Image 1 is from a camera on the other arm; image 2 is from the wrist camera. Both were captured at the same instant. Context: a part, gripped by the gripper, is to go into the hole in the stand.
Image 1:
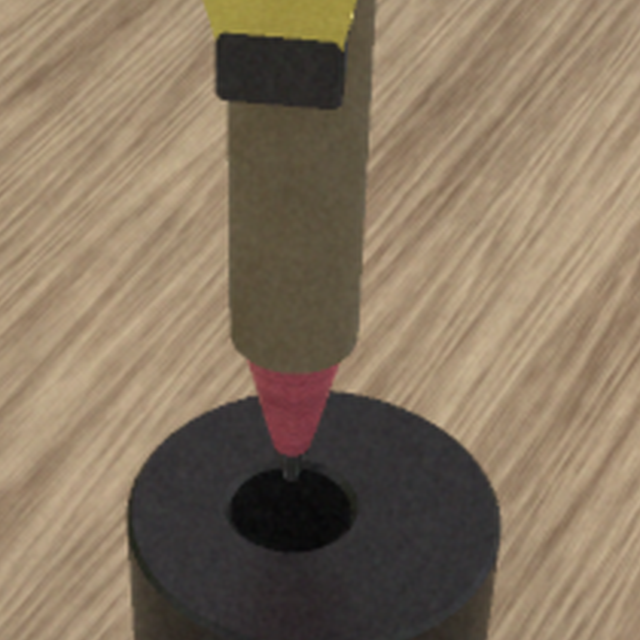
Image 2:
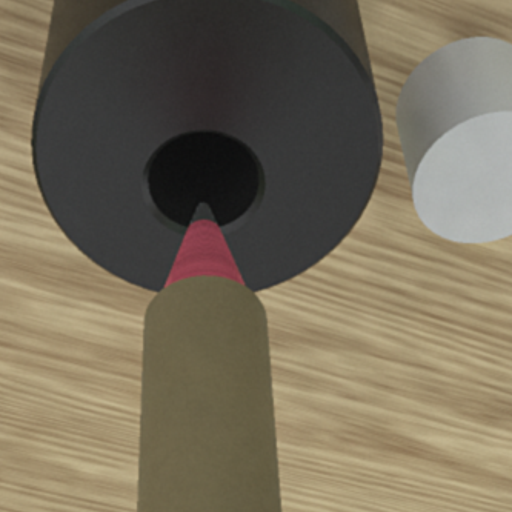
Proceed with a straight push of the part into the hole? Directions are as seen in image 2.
Yes. It's lined up and straight, so guide it straight in.
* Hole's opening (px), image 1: (291, 504)
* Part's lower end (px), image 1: (291, 477)
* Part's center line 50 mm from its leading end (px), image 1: (297, 179)
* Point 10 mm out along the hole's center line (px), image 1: (292, 452)
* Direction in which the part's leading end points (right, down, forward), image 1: [-0.07, 0.65, 0.76]
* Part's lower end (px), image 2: (203, 207)
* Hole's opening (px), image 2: (203, 186)
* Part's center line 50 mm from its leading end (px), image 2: (208, 457)
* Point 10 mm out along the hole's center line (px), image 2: (203, 226)
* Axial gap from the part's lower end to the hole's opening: 5.2 mm
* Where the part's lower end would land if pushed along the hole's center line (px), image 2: (202, 186)
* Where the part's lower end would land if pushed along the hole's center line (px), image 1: (290, 504)
